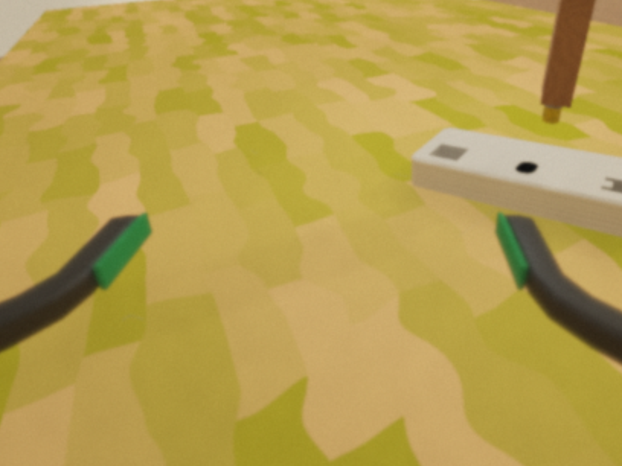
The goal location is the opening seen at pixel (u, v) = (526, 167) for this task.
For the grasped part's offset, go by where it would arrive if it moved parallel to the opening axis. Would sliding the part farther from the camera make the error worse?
Yes
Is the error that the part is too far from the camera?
Yes
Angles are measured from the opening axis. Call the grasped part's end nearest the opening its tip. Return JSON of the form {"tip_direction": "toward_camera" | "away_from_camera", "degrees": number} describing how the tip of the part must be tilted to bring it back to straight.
{"tip_direction": "away_from_camera", "degrees": 4}
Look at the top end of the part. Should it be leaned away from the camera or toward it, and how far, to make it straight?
Toward the camera, 4 degrees
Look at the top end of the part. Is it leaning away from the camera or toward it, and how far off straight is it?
Away from the camera, 4 degrees
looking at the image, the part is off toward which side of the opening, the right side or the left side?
the right side
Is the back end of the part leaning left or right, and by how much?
Right, 3°
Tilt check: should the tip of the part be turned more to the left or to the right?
right
